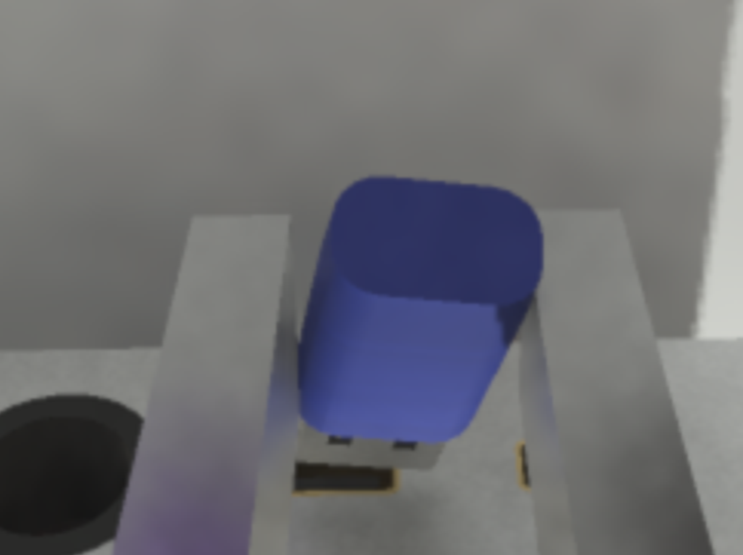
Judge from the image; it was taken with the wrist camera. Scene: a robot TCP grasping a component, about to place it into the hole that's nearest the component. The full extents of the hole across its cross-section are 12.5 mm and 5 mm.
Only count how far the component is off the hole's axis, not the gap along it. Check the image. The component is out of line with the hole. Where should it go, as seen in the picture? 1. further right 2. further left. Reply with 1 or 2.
2
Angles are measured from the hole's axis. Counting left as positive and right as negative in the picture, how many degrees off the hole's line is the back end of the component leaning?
-8°
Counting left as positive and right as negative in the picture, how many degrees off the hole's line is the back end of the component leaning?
-8°
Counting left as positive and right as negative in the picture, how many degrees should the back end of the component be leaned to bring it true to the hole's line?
8°
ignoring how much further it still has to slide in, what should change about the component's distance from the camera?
make it farther
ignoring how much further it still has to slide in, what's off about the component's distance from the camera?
it's too close
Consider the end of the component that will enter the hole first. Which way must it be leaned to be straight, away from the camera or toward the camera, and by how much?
Toward the camera, 22°
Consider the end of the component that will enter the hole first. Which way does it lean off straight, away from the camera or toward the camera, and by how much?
Away from the camera, 22°
